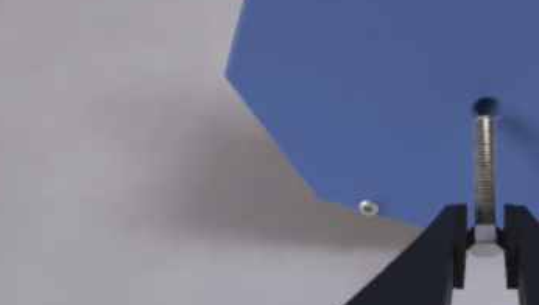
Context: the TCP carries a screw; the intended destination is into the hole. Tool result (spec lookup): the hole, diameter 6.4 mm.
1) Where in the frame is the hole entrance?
(488, 110)
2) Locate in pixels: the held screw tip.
(484, 121)
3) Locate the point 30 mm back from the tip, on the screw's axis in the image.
(485, 232)
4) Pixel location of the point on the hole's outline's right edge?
(501, 110)
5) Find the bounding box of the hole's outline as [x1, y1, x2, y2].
[475, 100, 501, 120]
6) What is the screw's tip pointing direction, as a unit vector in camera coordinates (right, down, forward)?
[-0.01, -0.83, 0.55]
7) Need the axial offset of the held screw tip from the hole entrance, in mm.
4.2 mm
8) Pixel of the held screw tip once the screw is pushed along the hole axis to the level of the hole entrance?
(484, 110)
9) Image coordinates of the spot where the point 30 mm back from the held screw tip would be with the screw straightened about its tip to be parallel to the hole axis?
(483, 210)
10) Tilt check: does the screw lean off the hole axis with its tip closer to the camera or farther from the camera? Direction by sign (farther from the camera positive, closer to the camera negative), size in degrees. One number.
-15
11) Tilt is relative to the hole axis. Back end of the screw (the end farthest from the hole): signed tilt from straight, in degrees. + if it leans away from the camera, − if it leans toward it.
15°
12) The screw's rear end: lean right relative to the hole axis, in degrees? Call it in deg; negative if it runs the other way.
1
